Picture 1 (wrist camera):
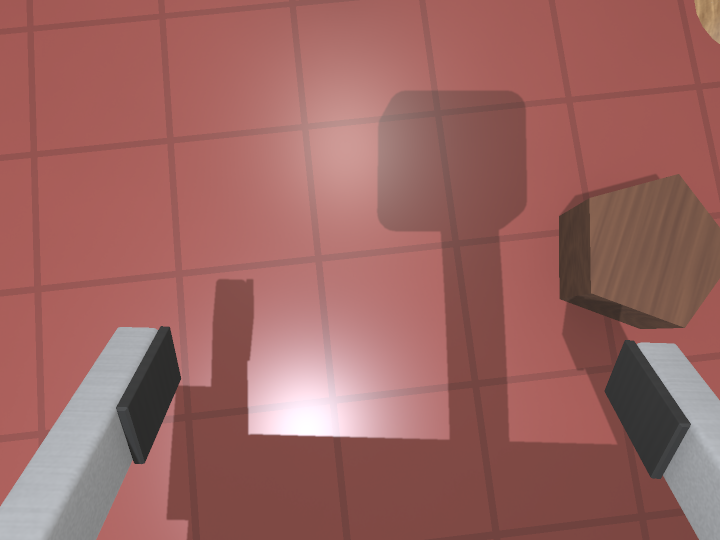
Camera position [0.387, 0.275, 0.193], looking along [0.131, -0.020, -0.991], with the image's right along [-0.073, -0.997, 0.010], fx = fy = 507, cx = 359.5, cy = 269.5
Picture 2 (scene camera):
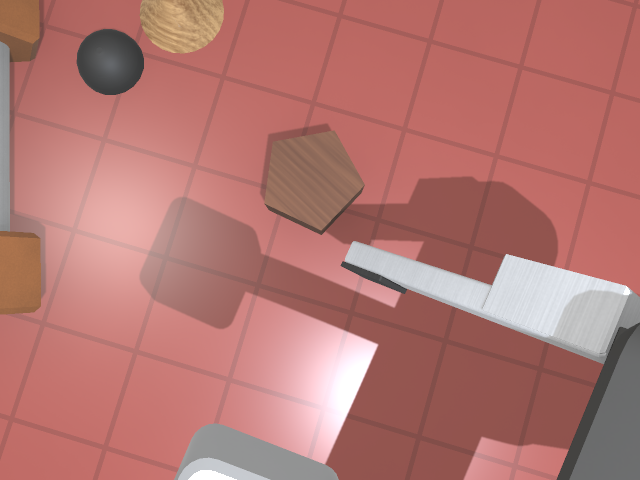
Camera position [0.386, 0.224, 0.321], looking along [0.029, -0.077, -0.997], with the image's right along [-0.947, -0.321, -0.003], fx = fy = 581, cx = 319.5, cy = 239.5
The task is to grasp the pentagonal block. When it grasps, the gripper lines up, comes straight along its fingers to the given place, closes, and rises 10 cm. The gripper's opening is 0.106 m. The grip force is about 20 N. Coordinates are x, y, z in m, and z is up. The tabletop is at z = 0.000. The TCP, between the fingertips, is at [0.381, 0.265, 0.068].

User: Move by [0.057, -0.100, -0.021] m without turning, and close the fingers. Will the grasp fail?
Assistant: Yes

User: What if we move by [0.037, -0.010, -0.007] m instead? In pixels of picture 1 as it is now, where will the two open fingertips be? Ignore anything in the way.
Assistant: [220, 207] and [619, 219]
